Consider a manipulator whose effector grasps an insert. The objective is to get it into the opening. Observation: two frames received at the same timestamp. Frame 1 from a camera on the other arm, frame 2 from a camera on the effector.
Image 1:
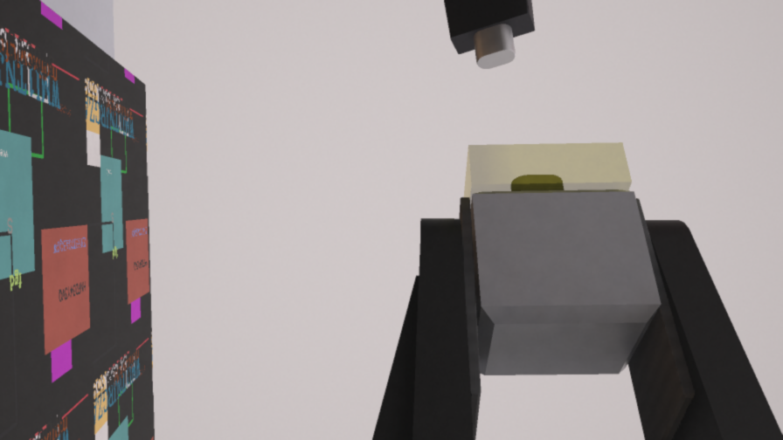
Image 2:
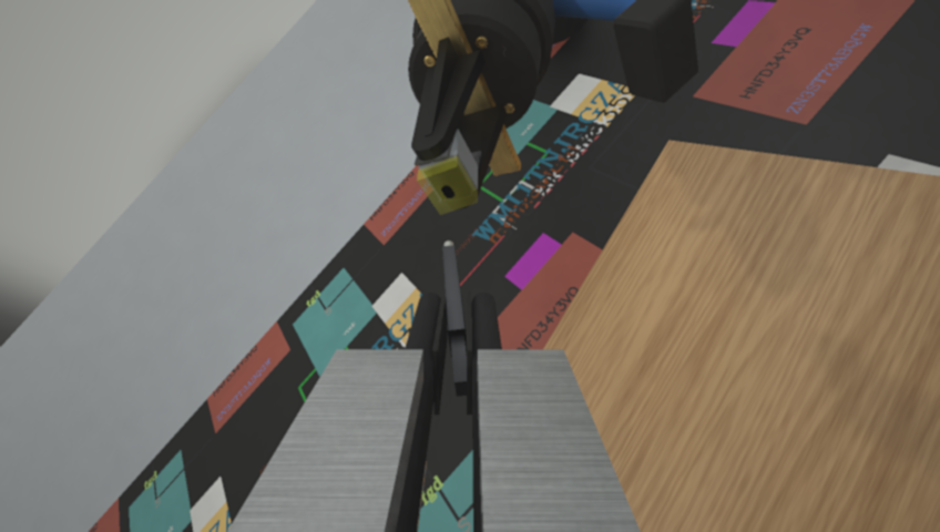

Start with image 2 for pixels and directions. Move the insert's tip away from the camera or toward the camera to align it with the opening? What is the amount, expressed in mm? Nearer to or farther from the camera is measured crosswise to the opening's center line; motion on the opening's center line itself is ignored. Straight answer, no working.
toward, 3 mm
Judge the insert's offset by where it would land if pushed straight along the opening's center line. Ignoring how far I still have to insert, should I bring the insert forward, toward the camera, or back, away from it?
I should bring it forward.
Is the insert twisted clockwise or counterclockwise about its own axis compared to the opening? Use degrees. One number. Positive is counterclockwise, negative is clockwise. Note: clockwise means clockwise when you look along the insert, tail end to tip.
-22
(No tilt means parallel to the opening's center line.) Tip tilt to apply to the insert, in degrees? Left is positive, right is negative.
-6°
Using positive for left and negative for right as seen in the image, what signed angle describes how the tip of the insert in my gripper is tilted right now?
6°
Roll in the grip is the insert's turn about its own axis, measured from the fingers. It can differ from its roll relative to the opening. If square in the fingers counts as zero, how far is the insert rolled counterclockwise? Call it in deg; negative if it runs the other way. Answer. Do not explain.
2
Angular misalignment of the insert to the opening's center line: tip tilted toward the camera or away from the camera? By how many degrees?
away, 1°
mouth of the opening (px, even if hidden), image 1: (536, 184)
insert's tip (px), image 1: (496, 59)
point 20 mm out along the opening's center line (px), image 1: (521, 77)
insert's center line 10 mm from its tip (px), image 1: (489, 11)
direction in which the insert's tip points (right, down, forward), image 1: [0.04, 0.86, -0.50]
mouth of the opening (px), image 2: (448, 192)
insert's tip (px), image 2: (448, 246)
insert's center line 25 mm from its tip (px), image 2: (454, 305)
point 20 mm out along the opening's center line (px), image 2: (446, 230)
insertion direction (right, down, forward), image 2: [0.00, -0.77, 0.63]
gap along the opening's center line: 24 mm
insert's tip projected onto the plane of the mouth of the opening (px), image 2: (450, 198)
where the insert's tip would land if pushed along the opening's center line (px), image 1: (511, 186)
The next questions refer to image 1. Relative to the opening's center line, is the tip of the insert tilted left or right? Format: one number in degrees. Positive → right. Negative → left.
1
